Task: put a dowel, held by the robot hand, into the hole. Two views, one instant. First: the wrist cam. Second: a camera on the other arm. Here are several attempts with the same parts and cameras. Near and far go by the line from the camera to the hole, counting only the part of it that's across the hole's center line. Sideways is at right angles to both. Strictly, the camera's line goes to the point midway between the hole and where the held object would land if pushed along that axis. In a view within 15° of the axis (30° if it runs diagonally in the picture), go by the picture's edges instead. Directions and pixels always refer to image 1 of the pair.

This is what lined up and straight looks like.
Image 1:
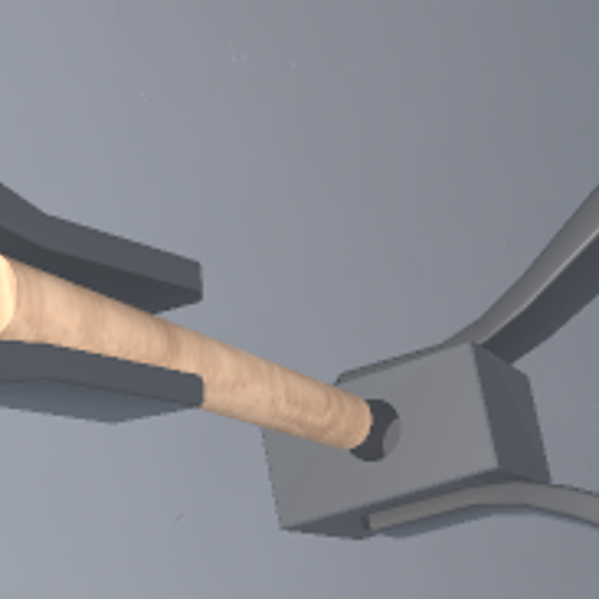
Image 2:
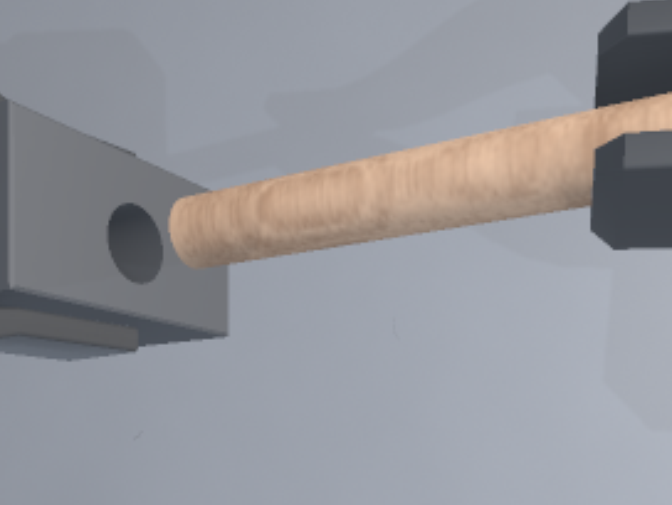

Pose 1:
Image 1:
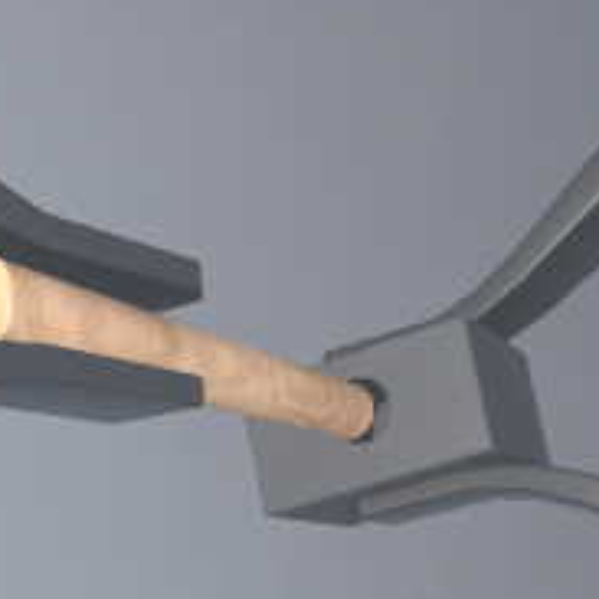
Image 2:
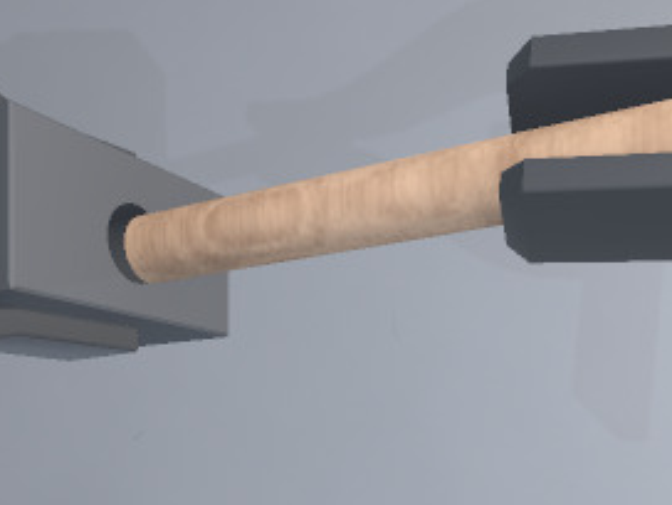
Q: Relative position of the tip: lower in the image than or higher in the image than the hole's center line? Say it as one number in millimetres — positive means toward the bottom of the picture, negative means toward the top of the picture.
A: 1

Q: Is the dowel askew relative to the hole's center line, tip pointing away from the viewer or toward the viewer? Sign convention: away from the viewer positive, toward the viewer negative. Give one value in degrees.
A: 0

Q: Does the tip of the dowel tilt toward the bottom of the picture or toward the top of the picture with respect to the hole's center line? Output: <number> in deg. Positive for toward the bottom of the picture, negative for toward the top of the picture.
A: -1
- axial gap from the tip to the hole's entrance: 0 mm

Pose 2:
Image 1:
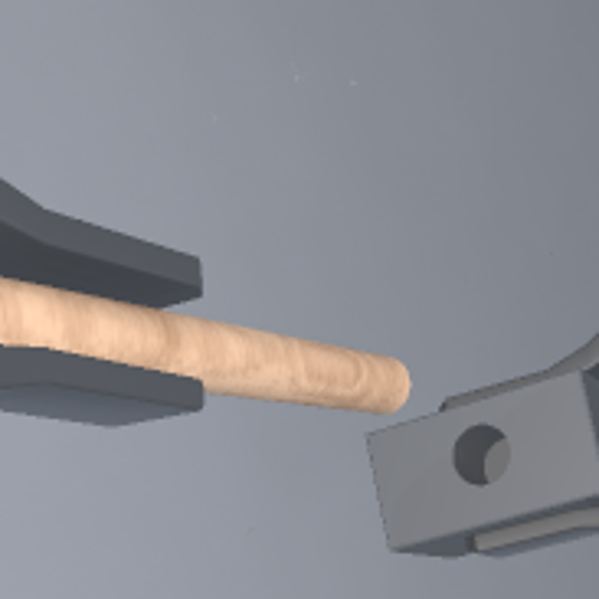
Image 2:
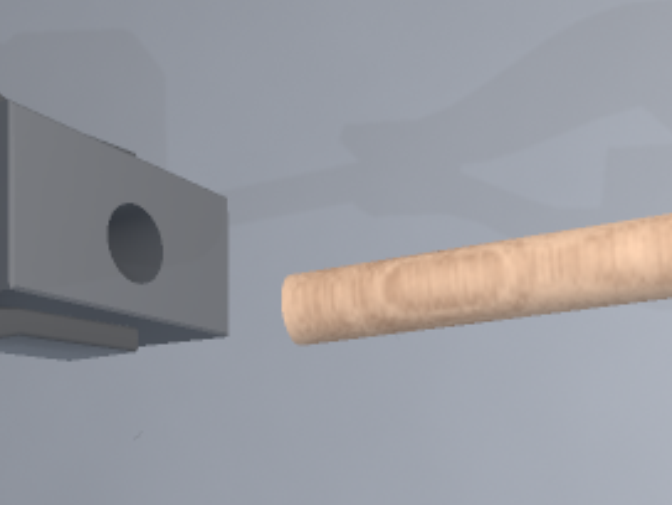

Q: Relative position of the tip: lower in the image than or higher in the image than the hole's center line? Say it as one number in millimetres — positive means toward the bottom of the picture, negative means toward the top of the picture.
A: -4

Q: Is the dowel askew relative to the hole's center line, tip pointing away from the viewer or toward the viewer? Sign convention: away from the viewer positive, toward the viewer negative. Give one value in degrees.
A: -5

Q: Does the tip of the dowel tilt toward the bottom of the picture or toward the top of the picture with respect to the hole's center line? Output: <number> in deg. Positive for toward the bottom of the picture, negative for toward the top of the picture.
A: -7
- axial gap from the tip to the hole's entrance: 18 mm

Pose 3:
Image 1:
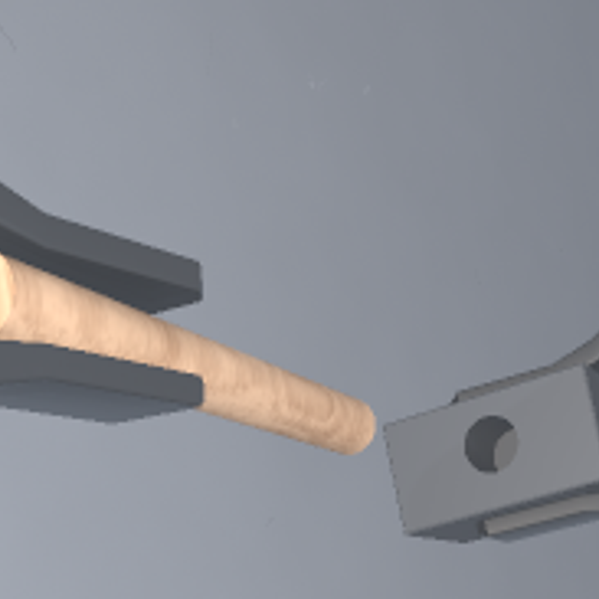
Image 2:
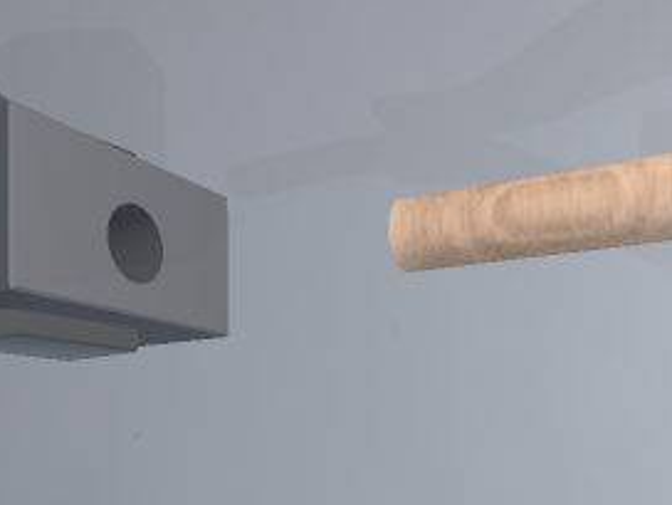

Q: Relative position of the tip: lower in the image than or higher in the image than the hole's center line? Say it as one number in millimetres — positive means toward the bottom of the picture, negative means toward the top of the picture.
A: 4

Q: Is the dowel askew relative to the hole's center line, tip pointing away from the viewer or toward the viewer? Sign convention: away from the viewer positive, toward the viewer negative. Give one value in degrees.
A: 0

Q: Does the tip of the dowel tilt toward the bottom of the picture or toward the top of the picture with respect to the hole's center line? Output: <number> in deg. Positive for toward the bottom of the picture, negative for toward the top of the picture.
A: 1
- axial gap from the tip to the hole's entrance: 29 mm

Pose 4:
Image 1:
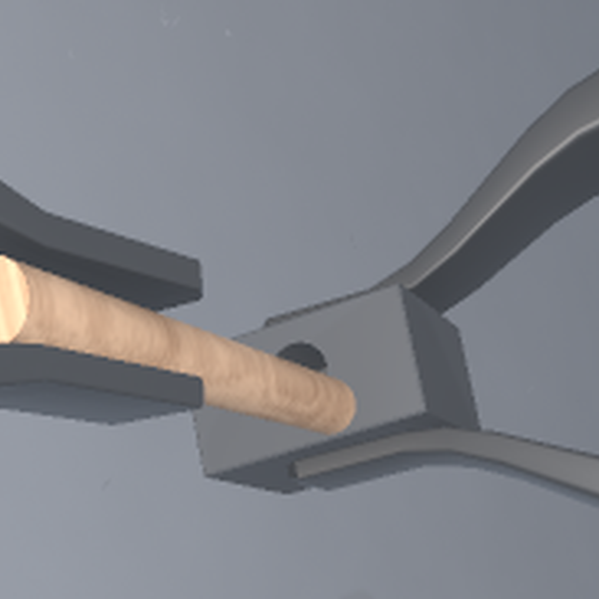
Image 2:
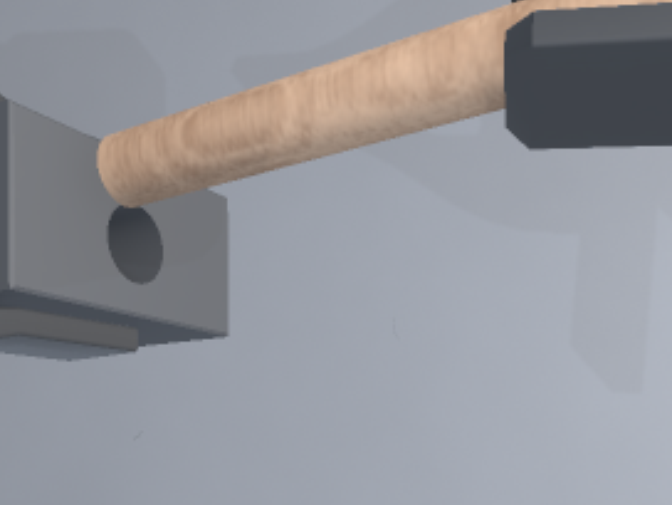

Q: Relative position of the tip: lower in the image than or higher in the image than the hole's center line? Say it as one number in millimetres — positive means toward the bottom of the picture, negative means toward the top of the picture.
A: 2

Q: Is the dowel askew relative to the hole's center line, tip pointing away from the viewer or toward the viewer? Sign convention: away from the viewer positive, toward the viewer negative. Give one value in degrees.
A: 1

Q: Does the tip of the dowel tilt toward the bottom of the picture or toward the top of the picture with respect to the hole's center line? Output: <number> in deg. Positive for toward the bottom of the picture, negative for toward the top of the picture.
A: -2
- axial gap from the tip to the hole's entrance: 3 mm
